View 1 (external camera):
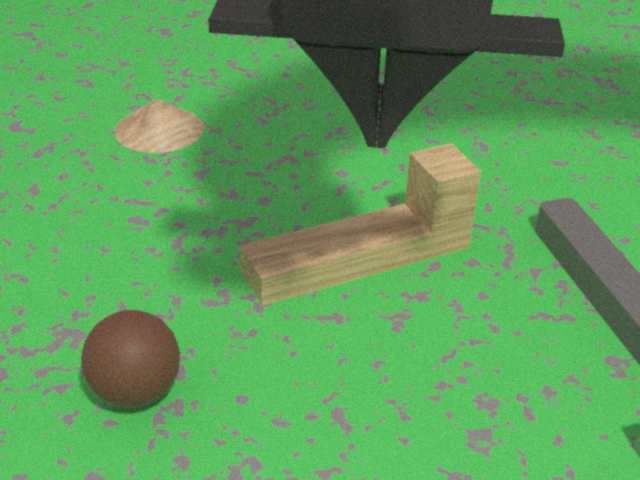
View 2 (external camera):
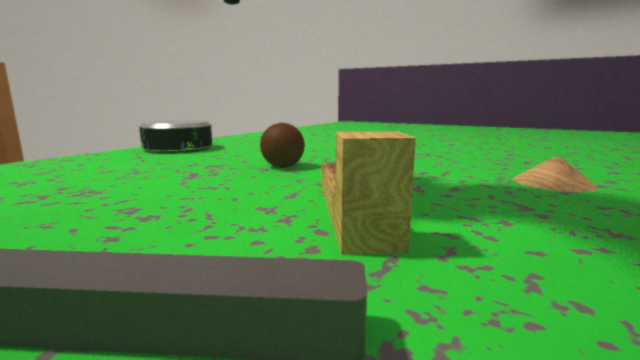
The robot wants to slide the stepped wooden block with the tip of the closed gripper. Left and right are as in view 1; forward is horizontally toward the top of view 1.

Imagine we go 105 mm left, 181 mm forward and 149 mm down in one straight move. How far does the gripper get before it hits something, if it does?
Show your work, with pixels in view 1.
Path of the gripper's tip: [376, 144] to [184, 189]
Height above the table: 121 mm to -29 mm
After 209 mm, a finger hits the table at [207, 180].
Answer: About 209 mm
